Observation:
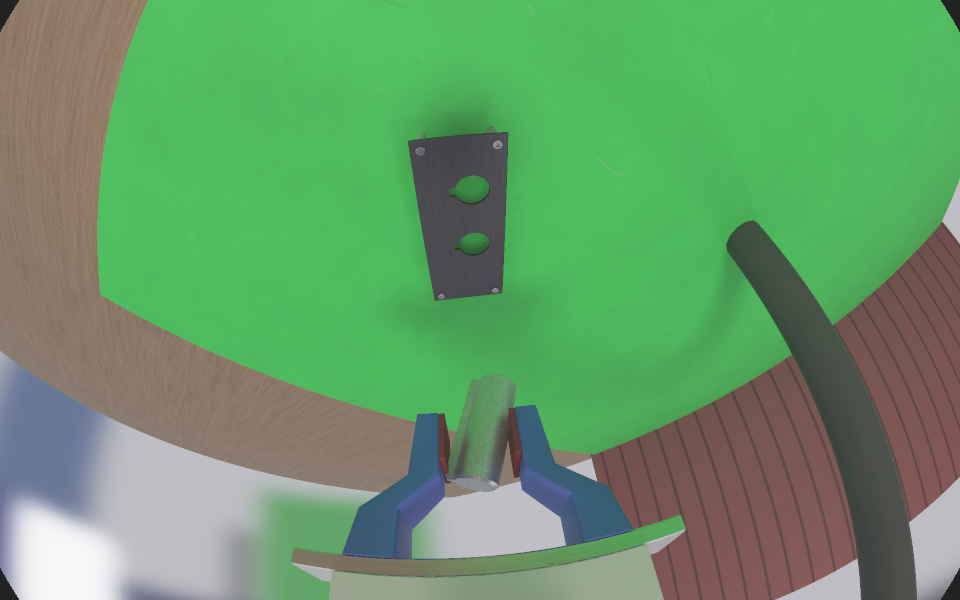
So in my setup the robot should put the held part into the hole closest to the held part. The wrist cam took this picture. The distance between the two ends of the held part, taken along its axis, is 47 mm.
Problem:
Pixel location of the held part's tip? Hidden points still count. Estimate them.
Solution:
[497, 384]
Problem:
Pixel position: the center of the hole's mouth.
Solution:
[474, 244]
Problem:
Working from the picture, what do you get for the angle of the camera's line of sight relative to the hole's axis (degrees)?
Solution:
41
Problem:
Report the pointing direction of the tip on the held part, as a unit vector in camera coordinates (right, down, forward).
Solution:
[0.20, -0.66, 0.72]
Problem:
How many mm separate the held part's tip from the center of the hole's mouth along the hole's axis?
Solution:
92.2 mm
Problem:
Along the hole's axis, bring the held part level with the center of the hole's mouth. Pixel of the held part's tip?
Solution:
[472, 244]
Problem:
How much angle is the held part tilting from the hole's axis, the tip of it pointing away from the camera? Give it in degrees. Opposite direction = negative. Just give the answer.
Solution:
11
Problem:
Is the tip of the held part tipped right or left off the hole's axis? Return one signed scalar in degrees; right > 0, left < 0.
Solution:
18
